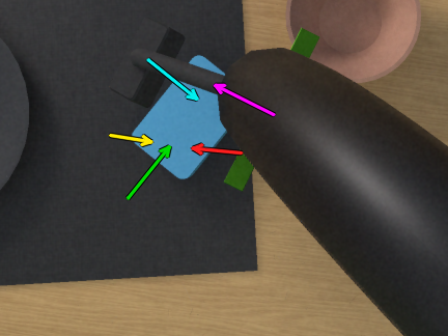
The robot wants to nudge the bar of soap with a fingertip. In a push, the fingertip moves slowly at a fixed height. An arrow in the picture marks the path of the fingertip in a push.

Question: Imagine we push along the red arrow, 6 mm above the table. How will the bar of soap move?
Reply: It slides, and turns clockwise by about 20° (seen from above).
